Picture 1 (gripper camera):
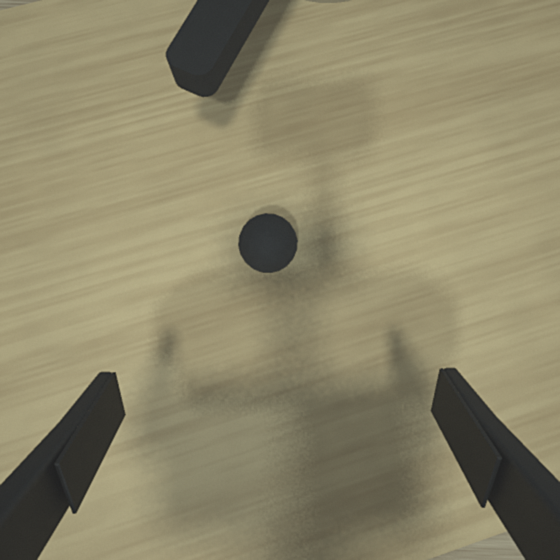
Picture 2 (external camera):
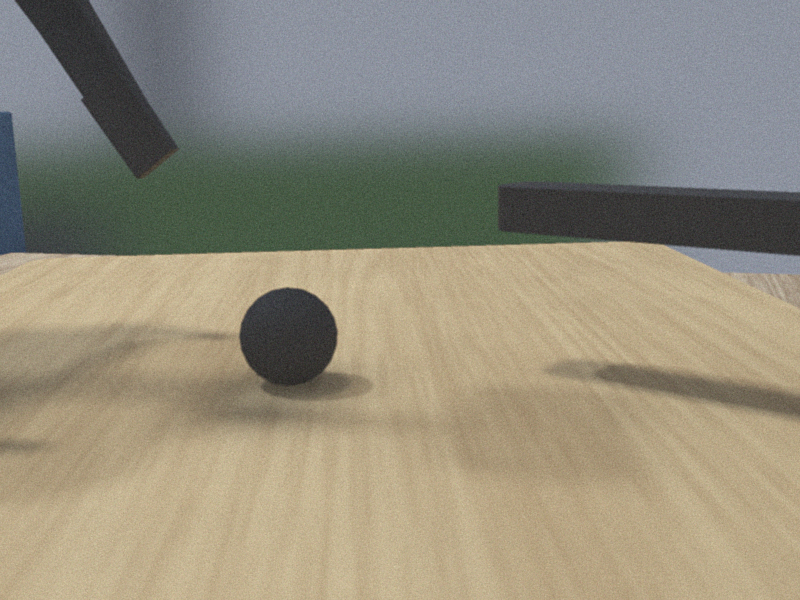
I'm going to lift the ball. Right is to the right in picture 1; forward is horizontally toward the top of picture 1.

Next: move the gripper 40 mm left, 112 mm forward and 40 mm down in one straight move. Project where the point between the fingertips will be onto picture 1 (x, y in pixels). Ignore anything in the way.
(200, 154)

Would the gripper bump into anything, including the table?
No
